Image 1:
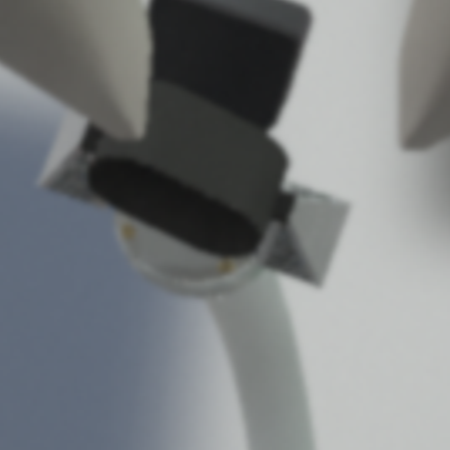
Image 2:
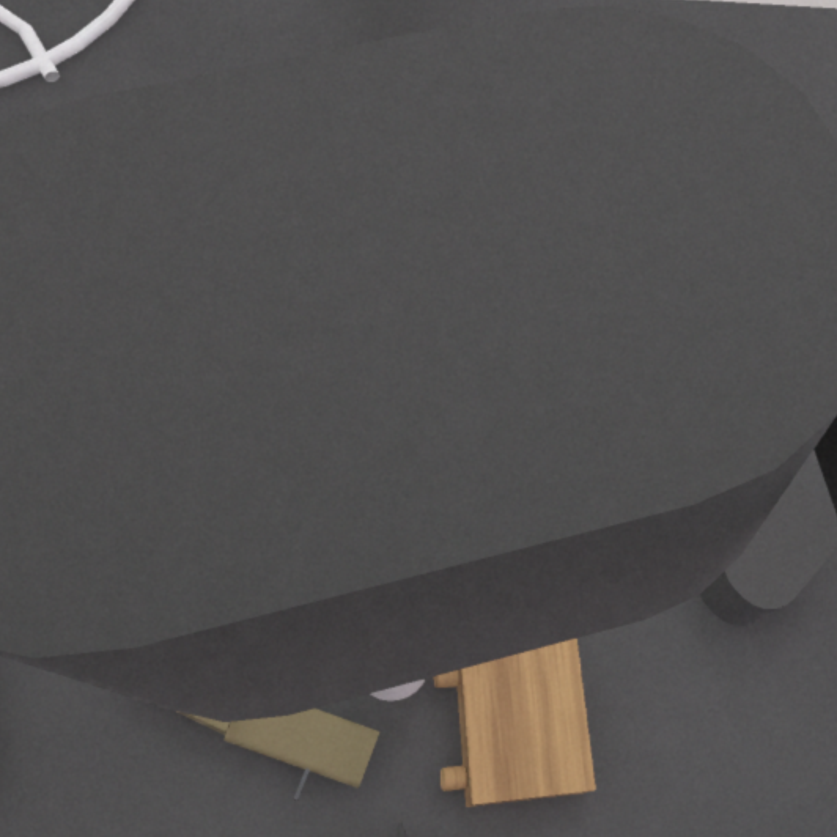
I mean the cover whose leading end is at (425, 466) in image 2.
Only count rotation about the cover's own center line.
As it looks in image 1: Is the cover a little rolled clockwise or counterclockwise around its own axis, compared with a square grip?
clockwise
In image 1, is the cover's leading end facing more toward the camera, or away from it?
toward
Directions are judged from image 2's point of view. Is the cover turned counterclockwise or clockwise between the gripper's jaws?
counterclockwise
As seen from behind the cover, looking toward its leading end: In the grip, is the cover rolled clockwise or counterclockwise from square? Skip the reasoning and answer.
counterclockwise
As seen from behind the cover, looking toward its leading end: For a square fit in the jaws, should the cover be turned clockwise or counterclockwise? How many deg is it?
13° clockwise
